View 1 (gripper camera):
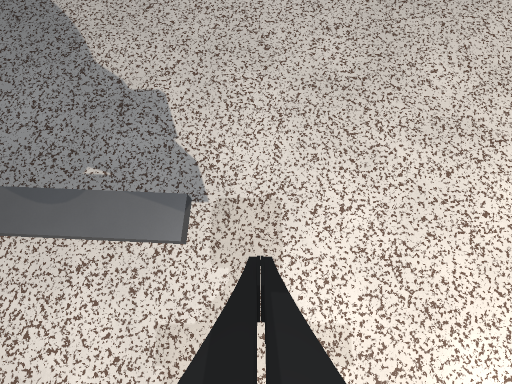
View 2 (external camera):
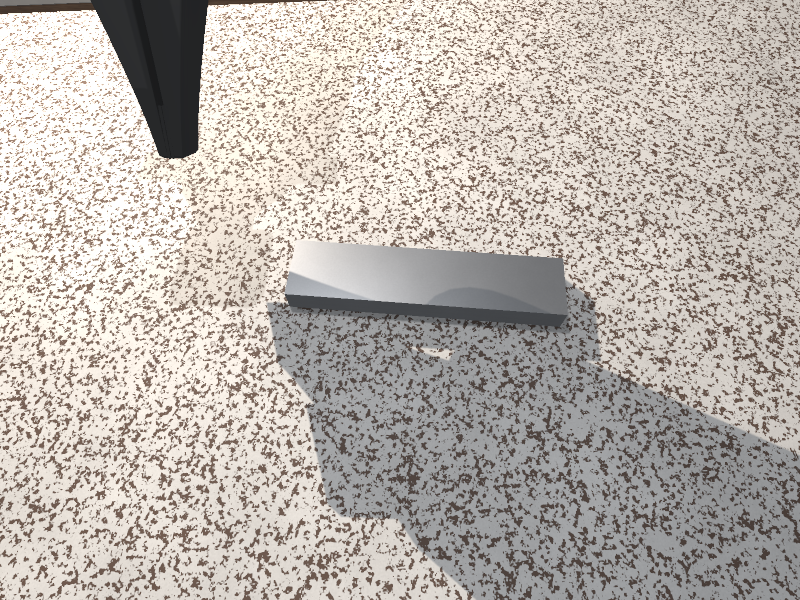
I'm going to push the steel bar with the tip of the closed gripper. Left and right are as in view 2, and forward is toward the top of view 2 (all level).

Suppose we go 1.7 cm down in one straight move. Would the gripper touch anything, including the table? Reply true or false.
false
